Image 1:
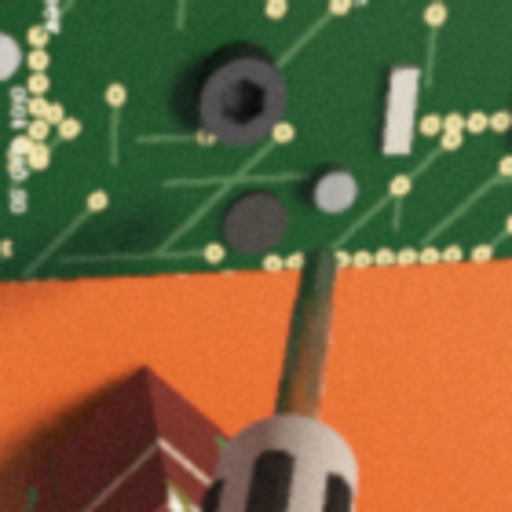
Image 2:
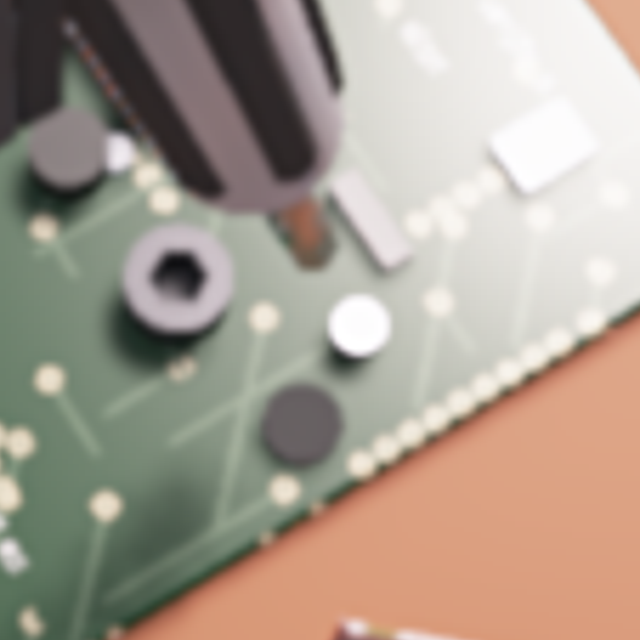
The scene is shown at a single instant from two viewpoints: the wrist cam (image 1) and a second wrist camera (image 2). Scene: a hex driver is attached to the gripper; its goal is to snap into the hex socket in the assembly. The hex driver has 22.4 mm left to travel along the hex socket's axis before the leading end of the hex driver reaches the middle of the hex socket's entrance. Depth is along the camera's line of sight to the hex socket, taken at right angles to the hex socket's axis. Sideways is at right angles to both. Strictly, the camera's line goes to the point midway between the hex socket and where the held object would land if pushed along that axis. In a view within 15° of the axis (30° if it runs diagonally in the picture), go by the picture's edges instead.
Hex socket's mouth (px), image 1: (243, 102)
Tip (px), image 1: (320, 265)
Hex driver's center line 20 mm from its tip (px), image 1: (305, 355)
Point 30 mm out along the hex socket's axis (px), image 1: (281, 212)
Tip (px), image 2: (312, 248)
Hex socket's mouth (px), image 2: (178, 276)
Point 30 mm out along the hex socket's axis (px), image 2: (194, 158)
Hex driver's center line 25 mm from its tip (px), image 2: (279, 181)
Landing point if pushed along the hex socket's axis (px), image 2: (291, 329)
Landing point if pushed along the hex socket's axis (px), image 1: (289, 181)

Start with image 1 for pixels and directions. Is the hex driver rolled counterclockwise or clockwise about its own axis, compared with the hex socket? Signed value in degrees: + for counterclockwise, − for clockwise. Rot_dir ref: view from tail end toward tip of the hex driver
0.0

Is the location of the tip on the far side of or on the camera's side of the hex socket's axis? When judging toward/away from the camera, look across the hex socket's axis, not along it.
Far side

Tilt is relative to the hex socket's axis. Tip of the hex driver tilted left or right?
Right

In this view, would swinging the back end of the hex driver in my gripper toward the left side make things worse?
Yes

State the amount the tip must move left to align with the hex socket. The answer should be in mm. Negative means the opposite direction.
1.7

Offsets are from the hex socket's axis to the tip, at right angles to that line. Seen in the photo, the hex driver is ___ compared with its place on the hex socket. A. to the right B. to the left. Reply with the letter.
A

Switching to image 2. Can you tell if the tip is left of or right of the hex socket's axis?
Right

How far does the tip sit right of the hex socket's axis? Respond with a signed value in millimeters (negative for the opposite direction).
9.8

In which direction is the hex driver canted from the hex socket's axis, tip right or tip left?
Right

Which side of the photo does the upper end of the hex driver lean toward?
The left.
